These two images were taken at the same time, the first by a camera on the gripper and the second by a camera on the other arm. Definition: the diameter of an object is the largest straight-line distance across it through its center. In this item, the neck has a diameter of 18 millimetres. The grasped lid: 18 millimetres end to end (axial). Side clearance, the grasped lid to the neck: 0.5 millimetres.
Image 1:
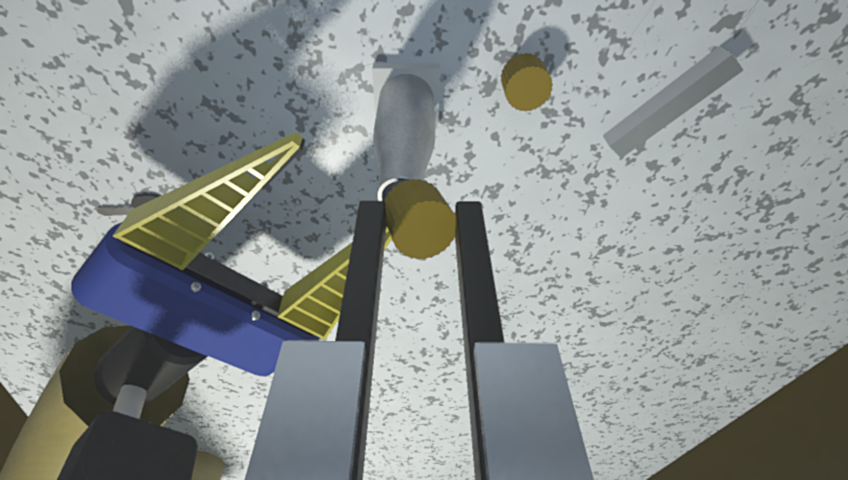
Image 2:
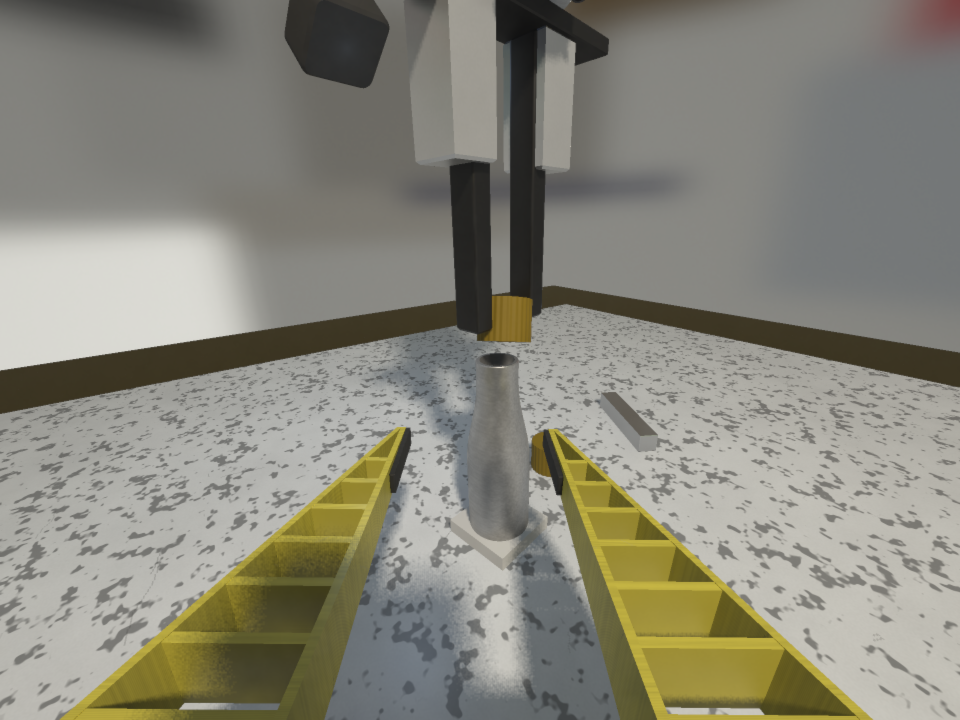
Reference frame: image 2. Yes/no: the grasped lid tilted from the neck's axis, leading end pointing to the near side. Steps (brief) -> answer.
If it were straight, the grasped lid would be seen about 73° from end-on
It's seen about 91° from end-on
Its rear end leans 91 - 73 = 18° to the far side, so its leading end points to the near side
So: yes

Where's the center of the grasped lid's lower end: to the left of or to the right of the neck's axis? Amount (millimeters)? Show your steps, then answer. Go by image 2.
Leading end at (503, 341), neck at (497, 359)
Gap along the axis ≈ 6.6 mm
Pushed straight on, it lands at (503, 356)
Its miss has a component of 6.8 px right
Scale that way ≈ 2.38 px/mm
Offset = 6.8 / 2.38 = 2.9 mm
So: 2.9 mm right

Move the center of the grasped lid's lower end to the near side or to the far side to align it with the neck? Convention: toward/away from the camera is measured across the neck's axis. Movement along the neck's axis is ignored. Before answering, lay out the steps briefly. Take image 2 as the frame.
Image 2: leading end at (503, 341), neck at (497, 359)
Image 1: leading end at (412, 207), neck at (400, 196)
Let g be the gap along the axis, d the offset away from image 2's camera, and s the offset to the right in image 2
s ≈ 2.9 mm
In image 2 it looks 7.4 mm out along the axis: 0.94 g + 0.34 d = 7.4
In image 1 it looks 3.5 mm out along the axis: 0.6 g - 0.57 d + 0.56 s = 3.5
Solving: g = 6.6 mm, d = 3.6 mm
So: near side

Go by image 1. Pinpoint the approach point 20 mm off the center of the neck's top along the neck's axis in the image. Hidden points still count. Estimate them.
(398, 231)

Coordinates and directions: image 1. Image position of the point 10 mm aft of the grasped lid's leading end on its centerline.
(419, 220)

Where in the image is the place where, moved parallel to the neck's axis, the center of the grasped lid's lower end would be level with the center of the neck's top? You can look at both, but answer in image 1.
(412, 196)
